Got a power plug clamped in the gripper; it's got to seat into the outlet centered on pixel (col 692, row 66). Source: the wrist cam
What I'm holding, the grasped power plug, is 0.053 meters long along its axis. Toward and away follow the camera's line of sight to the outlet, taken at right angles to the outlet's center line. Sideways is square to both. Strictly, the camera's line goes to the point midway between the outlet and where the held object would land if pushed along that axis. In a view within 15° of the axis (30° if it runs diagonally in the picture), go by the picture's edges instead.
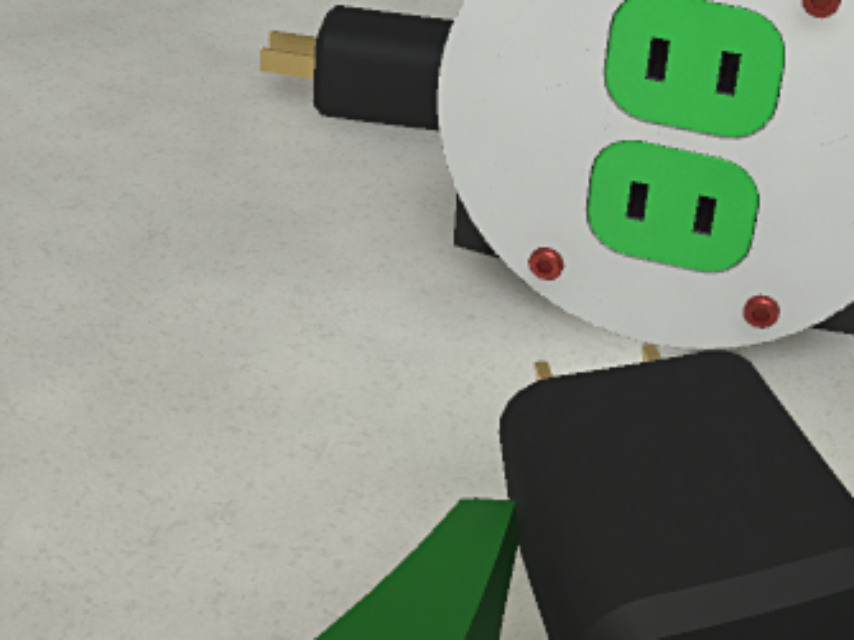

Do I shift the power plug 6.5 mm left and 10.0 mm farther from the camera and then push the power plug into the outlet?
Not yet. That move goes the wrong way. Tilt the power plug's tail end 25° left and 14° farther from the camera, pivoting on its tip. Roll it 9° clockwise, as seen from its tail end. Shift the power plug 6.5 mm left and 10.0 mm closer to the camera. Then push it straight in.
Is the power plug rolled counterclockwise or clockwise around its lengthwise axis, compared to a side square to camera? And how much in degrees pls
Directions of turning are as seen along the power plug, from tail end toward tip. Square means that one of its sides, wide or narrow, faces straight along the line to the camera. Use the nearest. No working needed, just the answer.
clockwise, 16°
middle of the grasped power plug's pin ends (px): [595, 373]
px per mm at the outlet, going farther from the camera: 5.2
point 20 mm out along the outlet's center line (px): [670, 108]
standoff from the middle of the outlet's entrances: 76.6 mm
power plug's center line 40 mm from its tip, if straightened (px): [484, 608]
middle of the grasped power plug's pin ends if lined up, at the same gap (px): [573, 289]
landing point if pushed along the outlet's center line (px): [704, 128]
